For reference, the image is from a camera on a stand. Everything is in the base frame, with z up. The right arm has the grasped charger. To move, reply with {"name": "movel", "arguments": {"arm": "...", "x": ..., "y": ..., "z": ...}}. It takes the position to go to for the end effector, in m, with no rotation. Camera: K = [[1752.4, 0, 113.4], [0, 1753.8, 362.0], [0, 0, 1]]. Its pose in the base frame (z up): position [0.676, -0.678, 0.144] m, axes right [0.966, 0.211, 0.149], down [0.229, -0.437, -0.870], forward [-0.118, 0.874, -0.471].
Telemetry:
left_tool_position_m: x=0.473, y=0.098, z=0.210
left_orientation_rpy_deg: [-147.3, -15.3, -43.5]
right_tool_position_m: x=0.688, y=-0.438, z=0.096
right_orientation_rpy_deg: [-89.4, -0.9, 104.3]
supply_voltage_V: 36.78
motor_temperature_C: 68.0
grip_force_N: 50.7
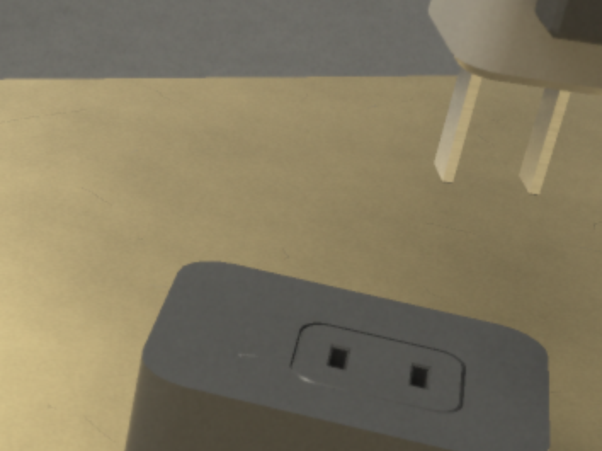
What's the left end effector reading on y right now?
0.098
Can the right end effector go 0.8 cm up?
{"name": "movel", "arguments": {"arm": "right", "x": 0.688, "y": -0.438, "z": 0.104}}
